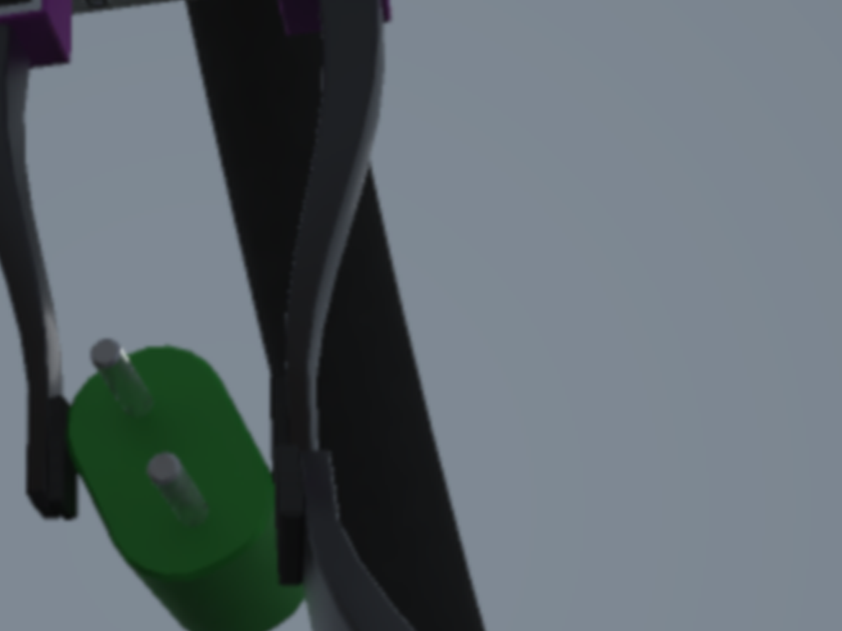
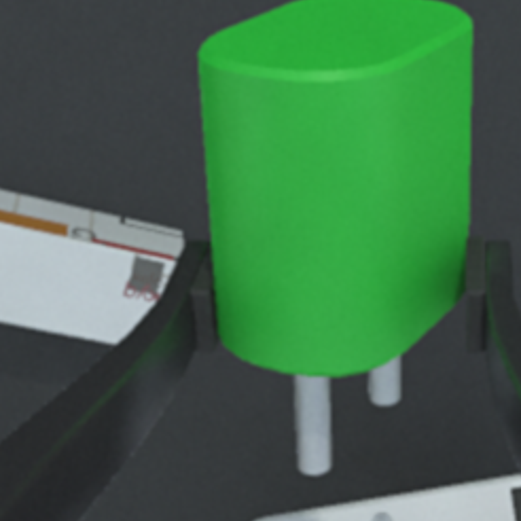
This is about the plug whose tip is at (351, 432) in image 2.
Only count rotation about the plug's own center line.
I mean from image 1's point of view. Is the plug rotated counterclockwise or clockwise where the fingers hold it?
counterclockwise
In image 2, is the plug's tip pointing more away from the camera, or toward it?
away
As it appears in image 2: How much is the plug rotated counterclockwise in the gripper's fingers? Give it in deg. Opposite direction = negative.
-25
